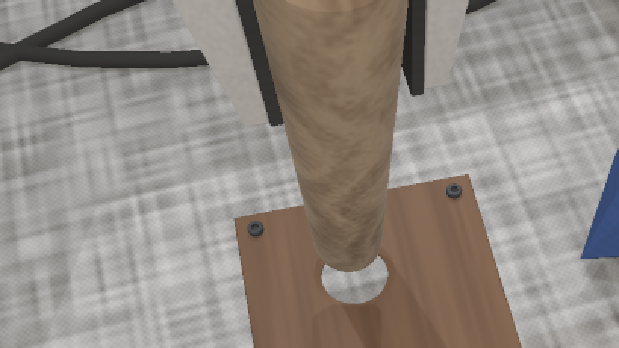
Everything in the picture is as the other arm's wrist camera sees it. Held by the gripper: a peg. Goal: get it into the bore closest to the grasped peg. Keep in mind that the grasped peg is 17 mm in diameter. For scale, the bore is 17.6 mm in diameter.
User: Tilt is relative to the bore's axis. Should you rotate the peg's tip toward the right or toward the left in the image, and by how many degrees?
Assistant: Toward the right, 2°

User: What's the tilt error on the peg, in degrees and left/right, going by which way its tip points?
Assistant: 2° left

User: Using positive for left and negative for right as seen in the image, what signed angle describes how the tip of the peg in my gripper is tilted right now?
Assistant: 2°

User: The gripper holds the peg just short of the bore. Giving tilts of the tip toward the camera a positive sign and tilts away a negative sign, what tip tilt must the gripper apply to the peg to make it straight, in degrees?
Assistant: +18°

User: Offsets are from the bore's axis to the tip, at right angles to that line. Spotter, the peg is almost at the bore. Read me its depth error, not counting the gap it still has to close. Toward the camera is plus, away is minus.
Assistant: -3 mm

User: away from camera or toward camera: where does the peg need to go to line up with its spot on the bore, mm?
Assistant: toward camera, 3 mm

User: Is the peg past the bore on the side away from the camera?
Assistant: Yes
